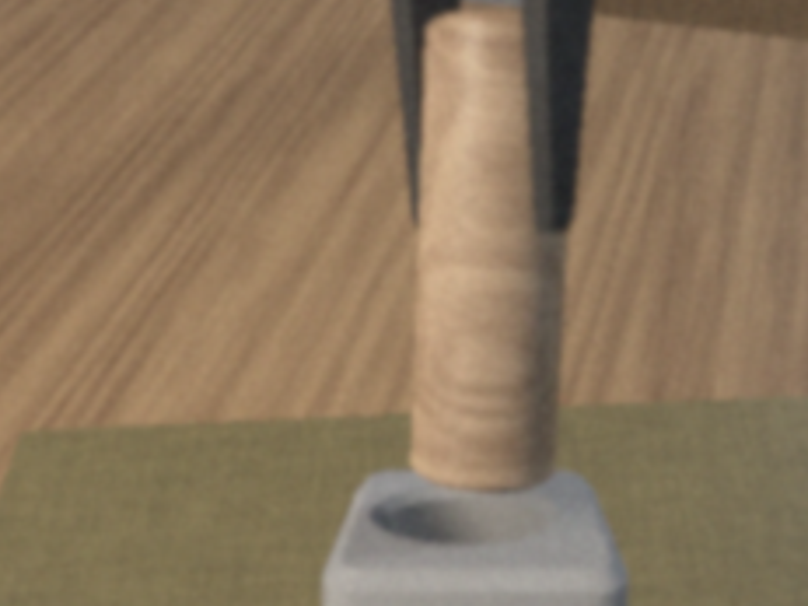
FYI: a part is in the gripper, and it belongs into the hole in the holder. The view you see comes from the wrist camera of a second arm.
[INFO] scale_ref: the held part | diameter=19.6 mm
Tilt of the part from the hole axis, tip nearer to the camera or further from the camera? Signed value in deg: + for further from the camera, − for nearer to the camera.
1

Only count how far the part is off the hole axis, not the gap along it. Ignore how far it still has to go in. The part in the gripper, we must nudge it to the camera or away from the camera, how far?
Away from the camera, 2.9 mm.

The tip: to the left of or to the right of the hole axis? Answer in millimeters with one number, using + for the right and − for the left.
2.6

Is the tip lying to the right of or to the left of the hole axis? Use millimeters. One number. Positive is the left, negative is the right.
-2.6
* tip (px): (483, 473)
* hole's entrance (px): (464, 511)
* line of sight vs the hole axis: 72°
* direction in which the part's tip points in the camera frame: [-0.04, 0.99, 0.13]
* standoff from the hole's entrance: 6.2 mm
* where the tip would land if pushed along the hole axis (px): (483, 518)
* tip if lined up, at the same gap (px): (464, 467)
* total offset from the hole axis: 3.9 mm
